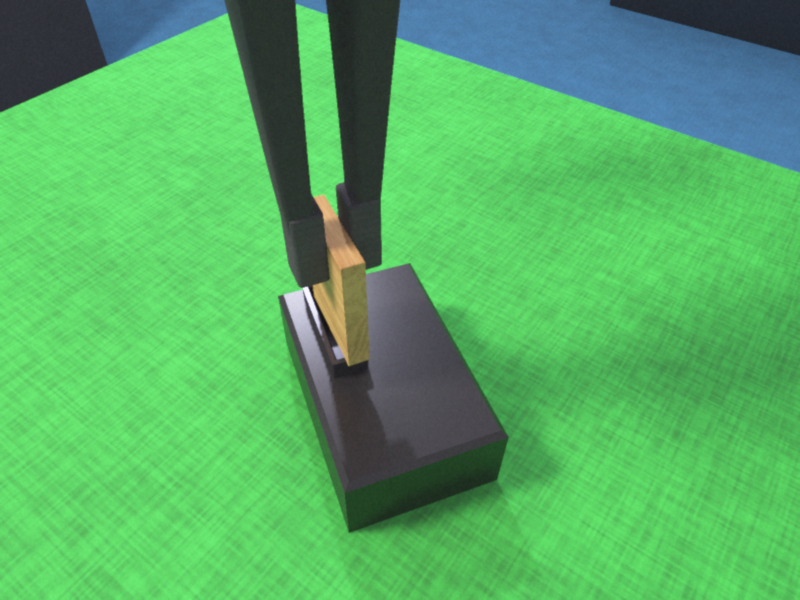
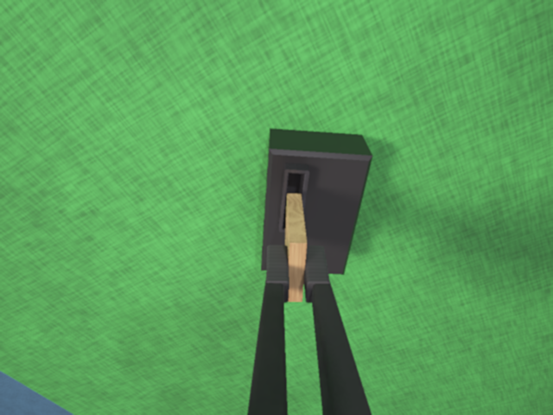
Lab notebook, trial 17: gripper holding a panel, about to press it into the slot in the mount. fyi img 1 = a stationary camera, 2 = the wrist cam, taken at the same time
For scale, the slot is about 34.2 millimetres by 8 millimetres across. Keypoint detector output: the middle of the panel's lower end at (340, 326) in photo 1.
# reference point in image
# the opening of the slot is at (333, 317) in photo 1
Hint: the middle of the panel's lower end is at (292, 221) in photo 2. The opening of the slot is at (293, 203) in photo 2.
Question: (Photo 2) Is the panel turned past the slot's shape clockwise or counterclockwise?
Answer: counterclockwise
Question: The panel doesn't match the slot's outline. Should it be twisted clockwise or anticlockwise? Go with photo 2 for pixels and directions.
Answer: clockwise
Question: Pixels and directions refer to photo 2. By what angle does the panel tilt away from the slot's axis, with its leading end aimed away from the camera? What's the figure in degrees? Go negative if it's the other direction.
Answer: 2
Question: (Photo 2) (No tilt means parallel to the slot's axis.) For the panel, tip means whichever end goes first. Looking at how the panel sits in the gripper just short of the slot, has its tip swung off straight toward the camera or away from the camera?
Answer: Its tip has swung 2° away from the camera.
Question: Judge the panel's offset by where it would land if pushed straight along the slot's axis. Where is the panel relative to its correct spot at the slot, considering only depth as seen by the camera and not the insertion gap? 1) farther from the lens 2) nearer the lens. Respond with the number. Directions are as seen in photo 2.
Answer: 1
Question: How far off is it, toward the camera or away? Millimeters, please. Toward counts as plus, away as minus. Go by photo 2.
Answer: -8.3 mm
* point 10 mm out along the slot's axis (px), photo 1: (331, 297)
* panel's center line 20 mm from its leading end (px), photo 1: (336, 281)
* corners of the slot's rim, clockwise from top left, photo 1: (308, 286), (330, 281), (360, 351), (336, 358)
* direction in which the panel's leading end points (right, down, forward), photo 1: [0.00, 0.71, 0.71]
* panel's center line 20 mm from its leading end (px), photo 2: (294, 245)
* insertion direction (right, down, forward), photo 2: [0.00, -0.56, 0.83]
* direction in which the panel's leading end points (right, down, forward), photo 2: [0.00, -0.53, 0.85]
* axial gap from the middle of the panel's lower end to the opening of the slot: 4.4 mm
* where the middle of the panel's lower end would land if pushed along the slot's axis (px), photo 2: (292, 216)
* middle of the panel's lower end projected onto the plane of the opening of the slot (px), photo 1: (341, 335)
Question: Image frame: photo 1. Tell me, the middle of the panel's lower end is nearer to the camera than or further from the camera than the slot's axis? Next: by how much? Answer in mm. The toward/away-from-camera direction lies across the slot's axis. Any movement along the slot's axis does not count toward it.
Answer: 8.1 mm nearer
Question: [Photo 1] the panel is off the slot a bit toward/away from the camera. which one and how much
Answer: toward, 8.1 mm
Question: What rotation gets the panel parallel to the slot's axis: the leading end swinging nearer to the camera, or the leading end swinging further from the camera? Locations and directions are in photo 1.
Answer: further
